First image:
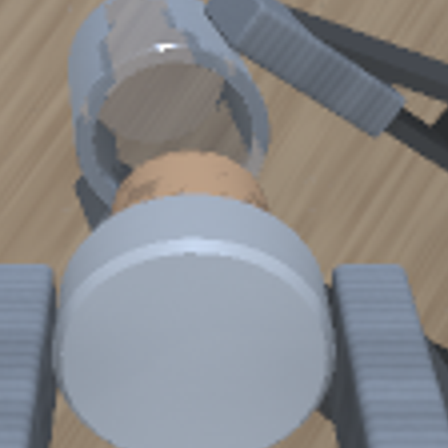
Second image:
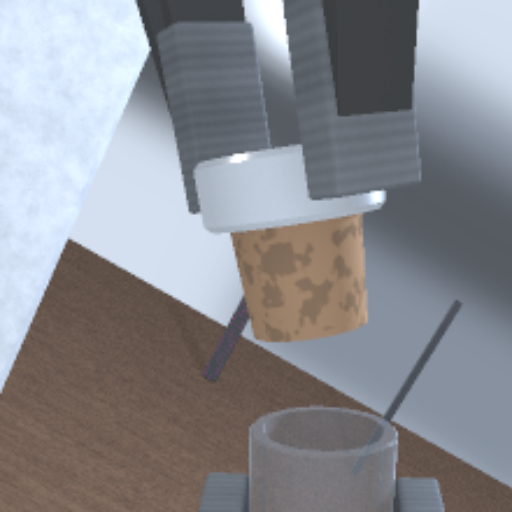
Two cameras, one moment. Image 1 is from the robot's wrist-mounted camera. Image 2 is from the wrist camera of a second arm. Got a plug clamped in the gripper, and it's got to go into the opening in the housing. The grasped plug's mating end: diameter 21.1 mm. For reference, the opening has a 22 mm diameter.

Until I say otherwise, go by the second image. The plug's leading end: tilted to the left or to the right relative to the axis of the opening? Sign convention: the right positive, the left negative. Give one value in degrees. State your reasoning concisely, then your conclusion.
Leading end at [310, 327]
20 mm back along its center line: [293, 206]
If it were straight, that would be at [313, 204]
The difference has a component of 20.2 px to the left
At about 6.22 px/mm, that's 20.2 / 6.22 = 3.2 mm
Its rear end leans asin(3.2 / 20) = 9° that way, so its leading end points to the right
Answer: 9

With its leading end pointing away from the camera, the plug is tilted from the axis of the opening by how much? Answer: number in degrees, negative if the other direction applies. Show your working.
If it were straight, the plug would be seen about 78° from end-on
It's seen about 79° from end-on
Its rear end leans 79 - 78 = 1° further from the camera, so its leading end points nearer to the camera
Answer: -1

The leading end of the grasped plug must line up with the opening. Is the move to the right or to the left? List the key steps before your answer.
Leading end at [310, 327], opening at [323, 428]
Gap along the axis ≈ 18.8 mm
Pushed straight in, it lands at [308, 432]
Its miss has a component of 15.2 px to the left
Scale that way ≈ 5.59 px/mm
Offset = 15.2 / 5.59 = 2.7 mm
Answer: Right
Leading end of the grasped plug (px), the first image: [189, 219]
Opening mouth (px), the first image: [173, 139]
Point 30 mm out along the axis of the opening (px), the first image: [202, 233]
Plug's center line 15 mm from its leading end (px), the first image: [191, 289]
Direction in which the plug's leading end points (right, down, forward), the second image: [0.14, 0.94, 0.31]
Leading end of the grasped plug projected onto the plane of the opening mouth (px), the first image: [173, 162]

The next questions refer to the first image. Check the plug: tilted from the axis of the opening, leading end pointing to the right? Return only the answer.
Yes
